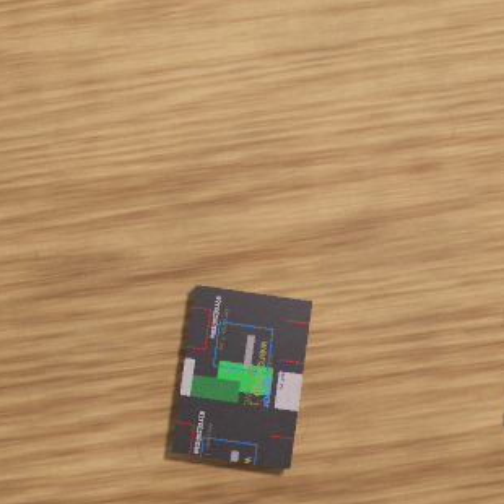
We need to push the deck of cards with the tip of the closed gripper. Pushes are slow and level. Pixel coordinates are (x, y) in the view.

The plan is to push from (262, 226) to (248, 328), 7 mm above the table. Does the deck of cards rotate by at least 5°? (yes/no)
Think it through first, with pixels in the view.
In the view, it goes mostly down.
The center of mass is at (242, 374).
The push's line passes through the center of mass.
Pushing down, through the center of mass, slides it with almost no turn.
Answer: no
